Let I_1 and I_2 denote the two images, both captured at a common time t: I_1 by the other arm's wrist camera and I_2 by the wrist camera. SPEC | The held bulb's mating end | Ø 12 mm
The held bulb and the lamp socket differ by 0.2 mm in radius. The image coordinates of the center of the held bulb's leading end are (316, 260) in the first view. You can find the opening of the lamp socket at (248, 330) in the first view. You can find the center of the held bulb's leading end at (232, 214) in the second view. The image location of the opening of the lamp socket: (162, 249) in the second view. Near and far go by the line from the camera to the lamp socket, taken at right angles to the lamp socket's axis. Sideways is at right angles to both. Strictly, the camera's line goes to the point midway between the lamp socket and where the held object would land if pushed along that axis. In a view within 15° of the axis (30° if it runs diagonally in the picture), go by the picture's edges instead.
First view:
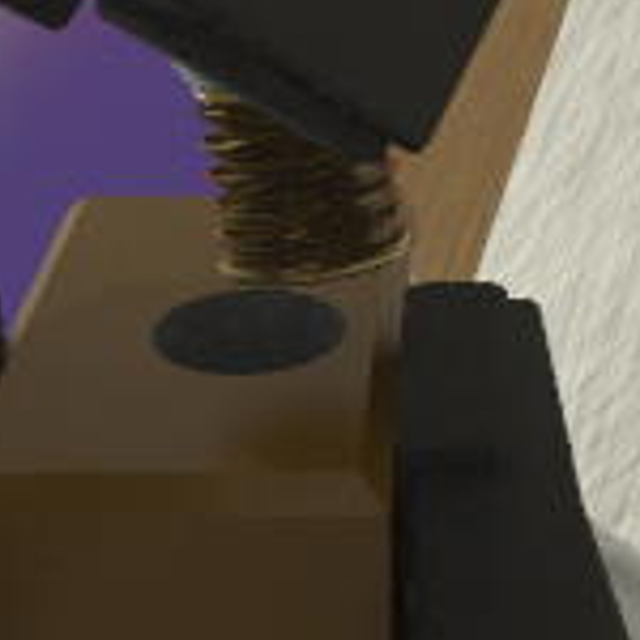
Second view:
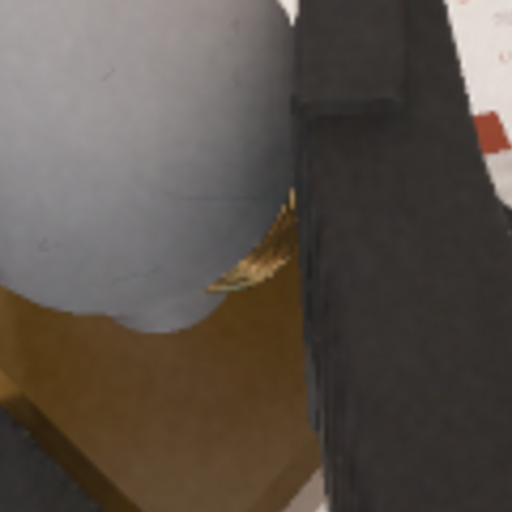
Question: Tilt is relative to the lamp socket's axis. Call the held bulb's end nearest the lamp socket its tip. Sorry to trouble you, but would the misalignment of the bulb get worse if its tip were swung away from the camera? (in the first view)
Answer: No
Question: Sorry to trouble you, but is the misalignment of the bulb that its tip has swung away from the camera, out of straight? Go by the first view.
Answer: No
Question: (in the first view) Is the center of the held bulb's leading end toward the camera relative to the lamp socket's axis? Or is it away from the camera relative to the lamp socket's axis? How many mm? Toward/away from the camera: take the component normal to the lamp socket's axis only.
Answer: toward, 4.3 mm
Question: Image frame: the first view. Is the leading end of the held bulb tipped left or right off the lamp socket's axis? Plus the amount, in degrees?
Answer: right, 6 degrees
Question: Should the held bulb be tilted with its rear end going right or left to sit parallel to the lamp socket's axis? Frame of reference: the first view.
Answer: right
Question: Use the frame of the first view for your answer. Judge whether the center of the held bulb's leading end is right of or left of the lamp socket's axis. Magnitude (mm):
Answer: right, 4.3 mm
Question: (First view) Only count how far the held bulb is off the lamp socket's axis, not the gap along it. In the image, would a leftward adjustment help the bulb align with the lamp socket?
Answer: Yes
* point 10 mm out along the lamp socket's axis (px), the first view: (243, 183)
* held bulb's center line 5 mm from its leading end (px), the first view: (304, 181)
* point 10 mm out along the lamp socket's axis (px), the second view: (146, 216)
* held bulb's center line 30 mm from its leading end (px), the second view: (97, 94)
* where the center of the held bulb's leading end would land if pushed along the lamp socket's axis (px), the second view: (240, 235)
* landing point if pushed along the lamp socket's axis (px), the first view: (318, 356)
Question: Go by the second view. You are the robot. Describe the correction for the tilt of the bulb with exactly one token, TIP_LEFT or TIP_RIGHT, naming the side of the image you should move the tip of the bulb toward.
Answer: TIP_LEFT
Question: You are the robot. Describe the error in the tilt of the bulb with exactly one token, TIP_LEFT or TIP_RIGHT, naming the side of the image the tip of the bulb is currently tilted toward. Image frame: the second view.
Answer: TIP_RIGHT
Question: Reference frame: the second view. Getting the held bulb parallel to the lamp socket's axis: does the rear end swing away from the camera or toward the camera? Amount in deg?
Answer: toward, 5 degrees
